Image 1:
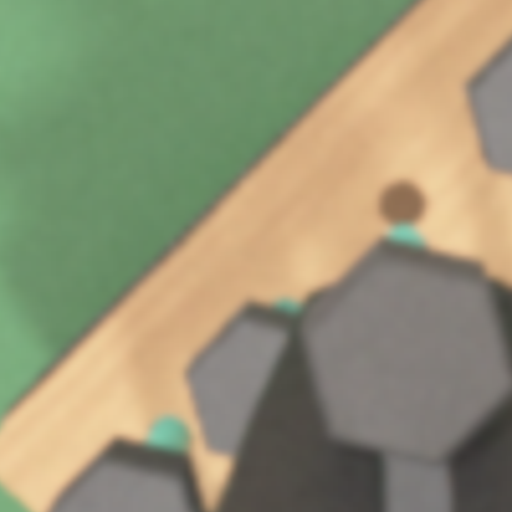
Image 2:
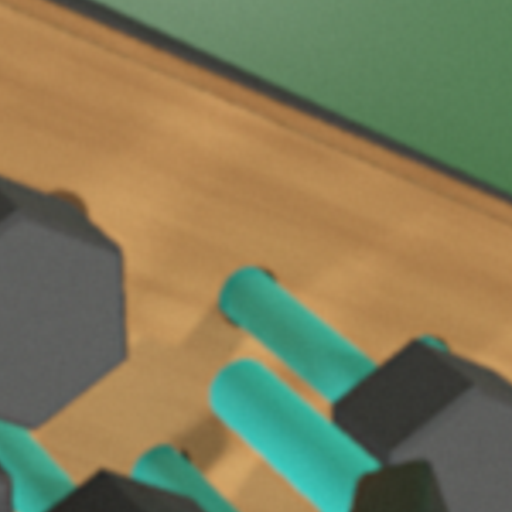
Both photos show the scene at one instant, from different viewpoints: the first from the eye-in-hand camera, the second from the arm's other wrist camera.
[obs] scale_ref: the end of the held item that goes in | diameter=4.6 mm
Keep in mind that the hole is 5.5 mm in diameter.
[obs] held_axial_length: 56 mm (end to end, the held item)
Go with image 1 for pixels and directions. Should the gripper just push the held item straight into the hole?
Yes. It's lined up and straight, so push it straight in.
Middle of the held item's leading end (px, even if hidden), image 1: (404, 249)
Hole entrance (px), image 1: (402, 204)
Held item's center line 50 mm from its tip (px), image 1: (408, 345)
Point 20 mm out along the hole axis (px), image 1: (403, 227)
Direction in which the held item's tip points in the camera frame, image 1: [-0.04, -0.08, 1.00]
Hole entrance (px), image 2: (56, 222)
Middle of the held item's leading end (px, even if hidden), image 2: (237, 387)
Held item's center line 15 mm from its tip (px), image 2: (333, 472)
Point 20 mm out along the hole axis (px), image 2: (154, 309)
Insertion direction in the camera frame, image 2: [-0.48, -0.35, 0.80]
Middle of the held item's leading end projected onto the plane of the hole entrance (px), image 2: (54, 223)
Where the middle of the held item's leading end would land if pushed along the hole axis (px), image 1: (402, 206)
